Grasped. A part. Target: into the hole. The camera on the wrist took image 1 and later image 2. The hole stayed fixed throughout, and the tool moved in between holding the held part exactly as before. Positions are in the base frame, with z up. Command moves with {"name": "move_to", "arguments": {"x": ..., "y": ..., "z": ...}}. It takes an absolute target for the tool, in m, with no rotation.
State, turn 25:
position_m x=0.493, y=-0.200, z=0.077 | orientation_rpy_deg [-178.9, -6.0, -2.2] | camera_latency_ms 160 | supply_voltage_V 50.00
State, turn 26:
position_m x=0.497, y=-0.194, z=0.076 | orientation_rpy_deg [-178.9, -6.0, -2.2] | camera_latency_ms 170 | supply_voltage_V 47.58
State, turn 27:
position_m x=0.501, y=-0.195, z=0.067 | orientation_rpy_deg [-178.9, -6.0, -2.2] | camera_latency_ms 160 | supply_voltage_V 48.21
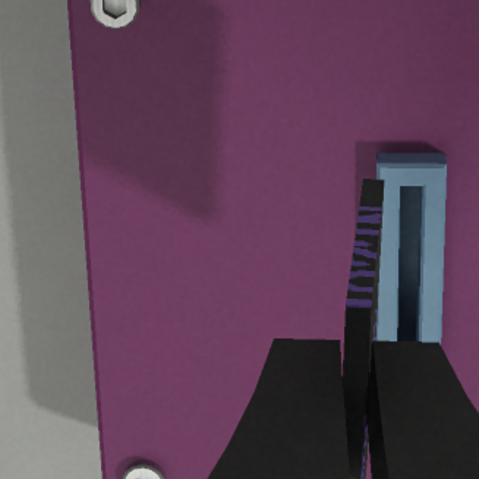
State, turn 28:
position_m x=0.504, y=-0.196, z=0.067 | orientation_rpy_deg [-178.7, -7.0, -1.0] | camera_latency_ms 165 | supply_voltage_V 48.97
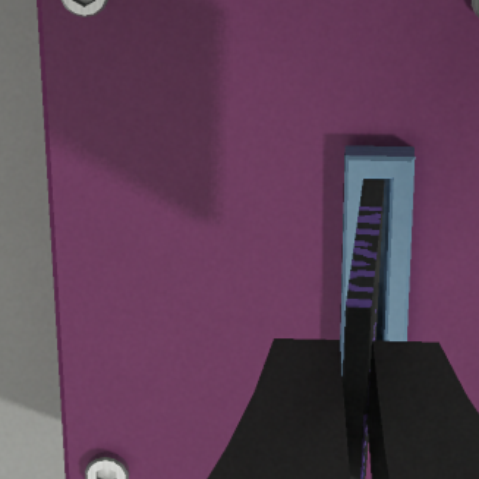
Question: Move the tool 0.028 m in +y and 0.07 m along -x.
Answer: {"name": "move_to", "arguments": {"x": 0.434, "y": -0.168, "z": 0.067}}

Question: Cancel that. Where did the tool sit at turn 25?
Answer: x=0.493, y=-0.200, z=0.077

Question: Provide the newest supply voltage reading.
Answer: 48.97 V
